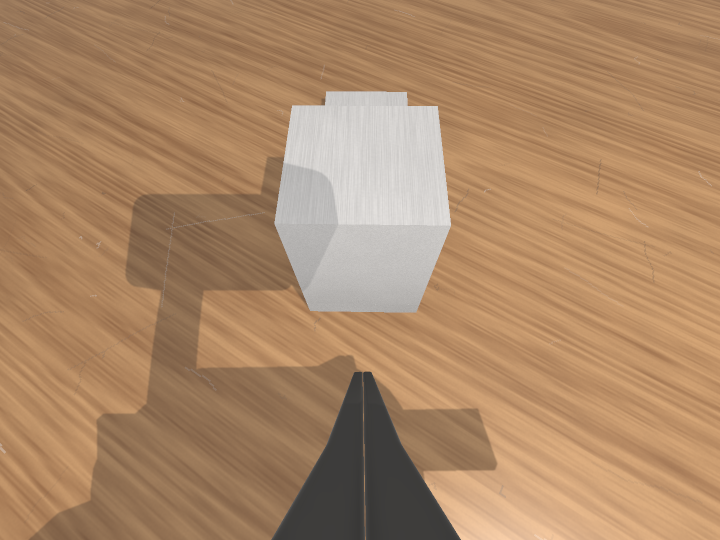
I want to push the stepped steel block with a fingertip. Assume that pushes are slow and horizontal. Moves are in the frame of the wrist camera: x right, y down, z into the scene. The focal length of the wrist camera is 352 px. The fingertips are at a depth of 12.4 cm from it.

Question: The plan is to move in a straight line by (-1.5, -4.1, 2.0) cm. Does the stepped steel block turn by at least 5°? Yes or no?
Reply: Yes

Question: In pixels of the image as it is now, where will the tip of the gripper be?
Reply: (325, 263)

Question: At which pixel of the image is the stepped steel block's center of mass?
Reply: (364, 205)

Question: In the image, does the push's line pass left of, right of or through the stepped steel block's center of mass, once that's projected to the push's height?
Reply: Left of it

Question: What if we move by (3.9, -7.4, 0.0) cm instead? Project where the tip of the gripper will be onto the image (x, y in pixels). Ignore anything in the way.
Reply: (473, 168)
